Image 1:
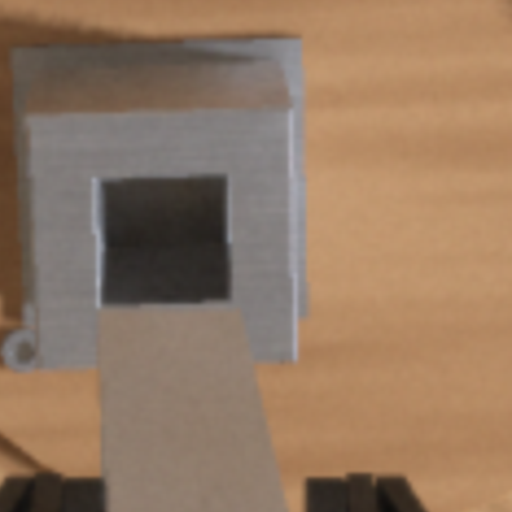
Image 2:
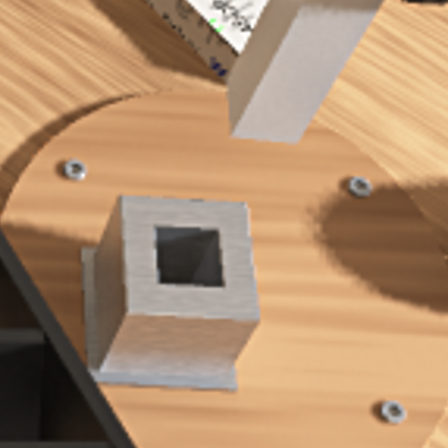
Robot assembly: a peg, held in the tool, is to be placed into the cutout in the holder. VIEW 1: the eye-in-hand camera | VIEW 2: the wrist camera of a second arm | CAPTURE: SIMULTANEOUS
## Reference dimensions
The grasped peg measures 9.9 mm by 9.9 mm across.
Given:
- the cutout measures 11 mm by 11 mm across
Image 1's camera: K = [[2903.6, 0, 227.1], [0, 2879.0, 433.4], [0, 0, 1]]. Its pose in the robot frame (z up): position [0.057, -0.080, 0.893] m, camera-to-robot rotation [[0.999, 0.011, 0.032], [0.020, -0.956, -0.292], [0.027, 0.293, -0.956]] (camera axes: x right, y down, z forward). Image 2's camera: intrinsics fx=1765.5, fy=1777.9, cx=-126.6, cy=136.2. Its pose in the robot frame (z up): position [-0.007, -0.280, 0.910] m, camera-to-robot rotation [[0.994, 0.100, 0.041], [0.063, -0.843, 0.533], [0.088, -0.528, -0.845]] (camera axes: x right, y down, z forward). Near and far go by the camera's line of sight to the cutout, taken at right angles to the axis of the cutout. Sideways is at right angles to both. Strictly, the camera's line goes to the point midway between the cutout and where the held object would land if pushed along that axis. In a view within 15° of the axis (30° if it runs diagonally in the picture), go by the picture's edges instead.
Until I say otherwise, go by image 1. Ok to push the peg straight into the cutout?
Yes. It's lined up and straight, so slide it straight in.
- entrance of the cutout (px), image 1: [163, 241]
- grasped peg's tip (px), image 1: [169, 376]
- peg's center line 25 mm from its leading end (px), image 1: [184, 487]
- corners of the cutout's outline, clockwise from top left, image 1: [95, 180], [226, 176], [230, 302], [100, 306]
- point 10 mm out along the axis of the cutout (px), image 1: [164, 269]
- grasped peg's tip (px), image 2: [260, 113]
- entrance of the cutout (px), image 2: [188, 255]
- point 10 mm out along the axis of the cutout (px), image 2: [203, 226]
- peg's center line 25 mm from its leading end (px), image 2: [316, 13]
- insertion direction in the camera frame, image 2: [-0.09, 0.53, 0.84]
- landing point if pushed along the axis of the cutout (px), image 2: [189, 253]
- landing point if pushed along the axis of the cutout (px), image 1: [165, 237]
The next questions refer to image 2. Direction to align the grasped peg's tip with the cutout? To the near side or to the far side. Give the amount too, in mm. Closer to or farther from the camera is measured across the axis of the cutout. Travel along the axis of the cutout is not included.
near side, 0.4 mm
